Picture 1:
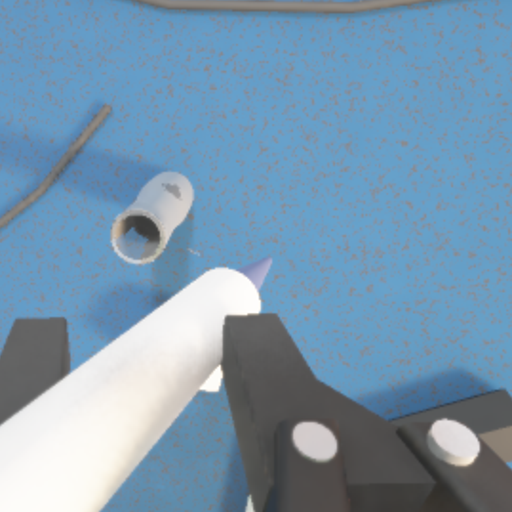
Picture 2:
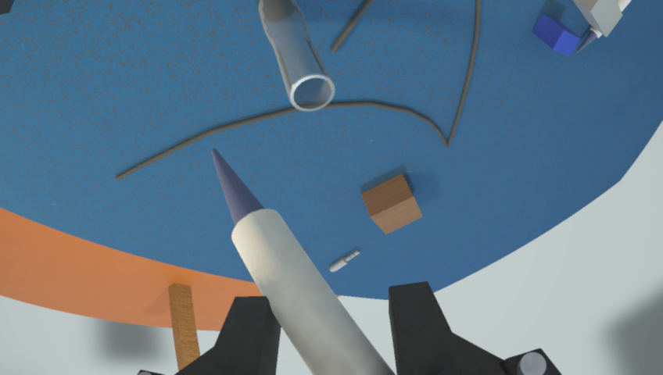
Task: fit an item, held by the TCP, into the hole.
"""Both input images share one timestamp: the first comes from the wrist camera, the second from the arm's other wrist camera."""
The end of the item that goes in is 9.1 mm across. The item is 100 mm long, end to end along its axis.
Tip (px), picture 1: (268, 260)
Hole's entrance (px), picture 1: (137, 237)
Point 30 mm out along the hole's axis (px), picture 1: (113, 267)
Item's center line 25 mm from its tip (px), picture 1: (235, 291)
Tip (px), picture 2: (213, 150)
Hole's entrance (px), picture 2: (312, 93)
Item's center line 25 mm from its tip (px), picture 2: (246, 211)
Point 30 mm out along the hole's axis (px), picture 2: (340, 164)
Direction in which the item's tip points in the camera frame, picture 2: [-0.56, -0.66, 0.50]
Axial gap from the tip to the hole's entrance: 0.0124 m
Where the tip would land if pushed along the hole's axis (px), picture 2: (212, 123)
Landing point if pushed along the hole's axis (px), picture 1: (265, 247)
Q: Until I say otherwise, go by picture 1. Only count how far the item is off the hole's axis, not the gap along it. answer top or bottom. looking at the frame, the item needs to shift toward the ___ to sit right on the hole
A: top
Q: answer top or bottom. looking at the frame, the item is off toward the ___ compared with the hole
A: bottom
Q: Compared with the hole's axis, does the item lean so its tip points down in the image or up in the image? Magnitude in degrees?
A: 1.1 degrees up
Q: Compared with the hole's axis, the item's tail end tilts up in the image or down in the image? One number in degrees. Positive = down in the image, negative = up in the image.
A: 1.1
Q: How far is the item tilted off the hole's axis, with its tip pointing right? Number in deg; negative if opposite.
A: 18.0
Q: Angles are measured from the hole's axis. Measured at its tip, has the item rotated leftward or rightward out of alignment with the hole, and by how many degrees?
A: Rightward, 18.0°
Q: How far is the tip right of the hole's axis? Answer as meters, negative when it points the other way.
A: 0.0335
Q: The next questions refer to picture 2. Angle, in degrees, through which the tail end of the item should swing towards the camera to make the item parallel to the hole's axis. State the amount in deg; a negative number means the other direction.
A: -3.4
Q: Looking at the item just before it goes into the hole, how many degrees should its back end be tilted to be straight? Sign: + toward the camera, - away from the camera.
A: -3.4°
